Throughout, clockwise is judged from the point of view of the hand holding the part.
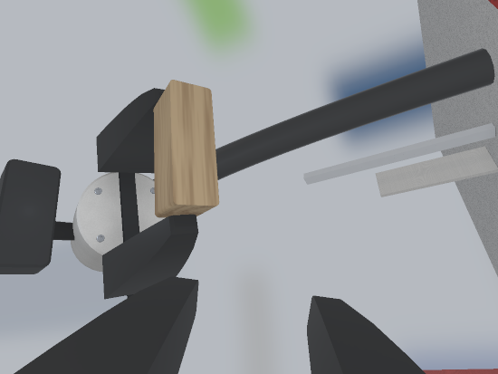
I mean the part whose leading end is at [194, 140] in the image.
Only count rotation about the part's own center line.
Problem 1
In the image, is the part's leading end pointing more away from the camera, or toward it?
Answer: Toward

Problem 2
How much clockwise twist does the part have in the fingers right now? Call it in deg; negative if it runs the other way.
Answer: -4
